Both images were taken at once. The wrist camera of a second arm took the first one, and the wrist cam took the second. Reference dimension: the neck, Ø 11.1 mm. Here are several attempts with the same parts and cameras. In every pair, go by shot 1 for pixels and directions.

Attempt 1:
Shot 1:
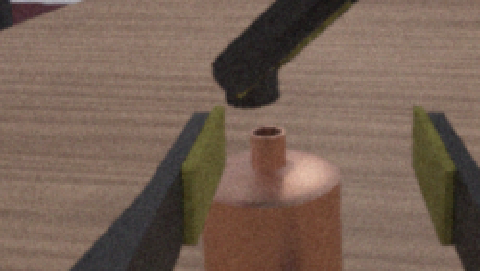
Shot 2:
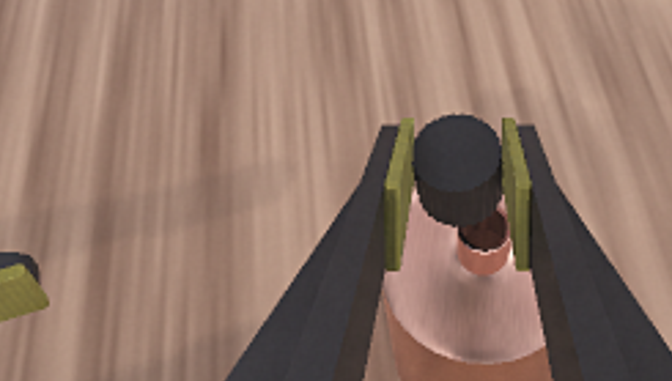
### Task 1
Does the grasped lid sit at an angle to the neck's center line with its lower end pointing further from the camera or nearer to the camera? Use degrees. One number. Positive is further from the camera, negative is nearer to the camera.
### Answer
3

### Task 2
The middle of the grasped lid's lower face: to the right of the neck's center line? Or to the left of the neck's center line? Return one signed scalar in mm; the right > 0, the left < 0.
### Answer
-3.9
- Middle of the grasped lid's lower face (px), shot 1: (252, 98)
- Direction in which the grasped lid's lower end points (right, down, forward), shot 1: [0.06, 0.96, 0.27]
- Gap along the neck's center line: 12.2 mm

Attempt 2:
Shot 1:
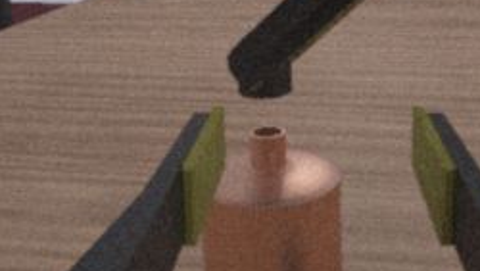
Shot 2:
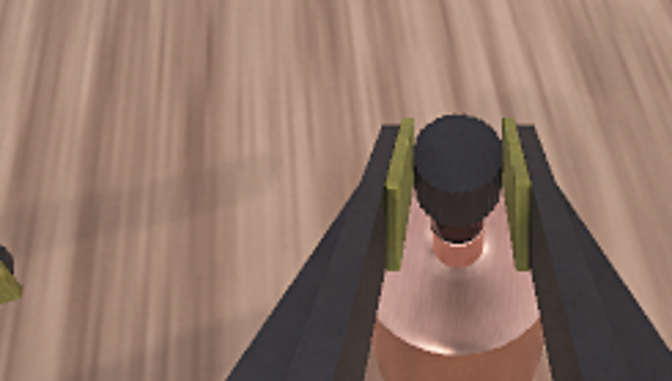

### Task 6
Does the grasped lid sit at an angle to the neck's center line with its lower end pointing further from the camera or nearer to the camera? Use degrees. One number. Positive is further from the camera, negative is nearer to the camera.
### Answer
0

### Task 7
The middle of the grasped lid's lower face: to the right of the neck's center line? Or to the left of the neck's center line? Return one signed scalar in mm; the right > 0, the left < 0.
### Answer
0.0
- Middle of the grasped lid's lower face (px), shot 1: (265, 91)
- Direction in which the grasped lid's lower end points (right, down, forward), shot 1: [0.03, 0.98, 0.22]
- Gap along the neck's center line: 13.1 mm

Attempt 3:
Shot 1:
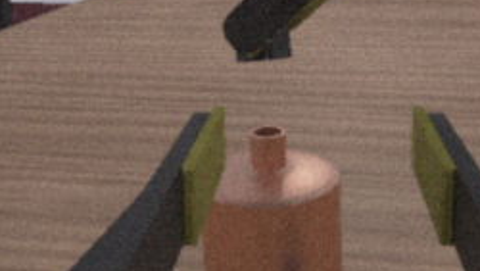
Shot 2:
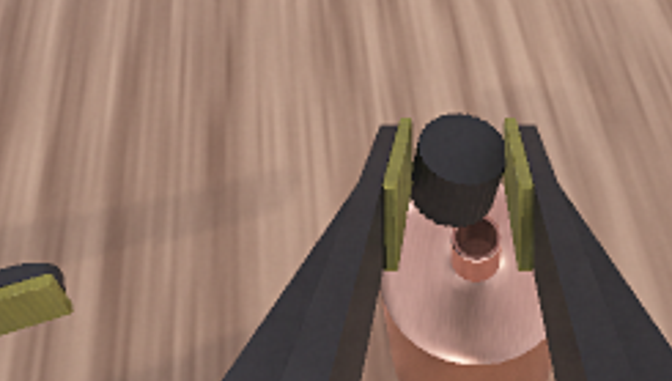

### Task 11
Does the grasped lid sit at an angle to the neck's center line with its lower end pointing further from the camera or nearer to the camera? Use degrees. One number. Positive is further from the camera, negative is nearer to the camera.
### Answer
-12

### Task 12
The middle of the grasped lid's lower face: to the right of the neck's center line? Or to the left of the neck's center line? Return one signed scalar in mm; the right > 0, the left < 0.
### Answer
0.1
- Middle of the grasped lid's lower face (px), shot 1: (264, 59)
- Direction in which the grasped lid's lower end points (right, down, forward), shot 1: [0.09, 1.00, 0.01]
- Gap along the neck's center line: 24.6 mm

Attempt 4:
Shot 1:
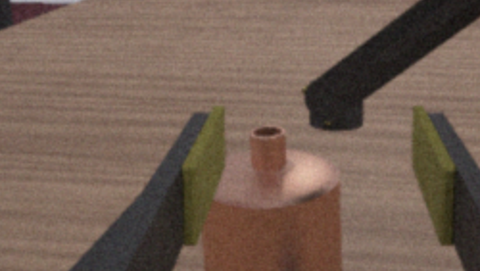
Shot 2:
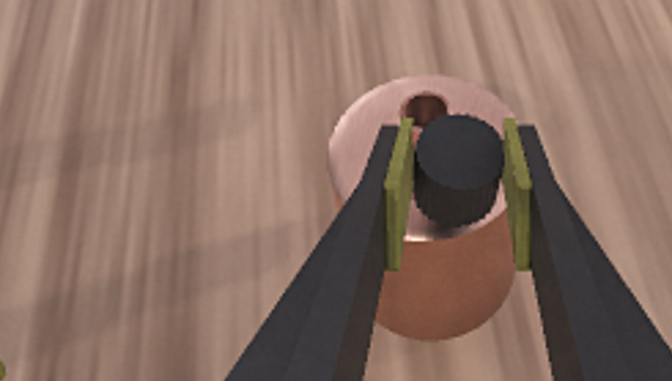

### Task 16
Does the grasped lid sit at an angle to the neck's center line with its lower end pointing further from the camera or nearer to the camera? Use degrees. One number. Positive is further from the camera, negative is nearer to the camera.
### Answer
-5

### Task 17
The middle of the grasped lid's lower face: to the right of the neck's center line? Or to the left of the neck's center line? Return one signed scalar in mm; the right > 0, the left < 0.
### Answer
21.2
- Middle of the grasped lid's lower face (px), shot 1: (336, 124)
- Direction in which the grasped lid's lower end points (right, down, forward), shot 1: [0.00, 0.99, 0.13]
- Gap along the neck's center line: 2.5 mm
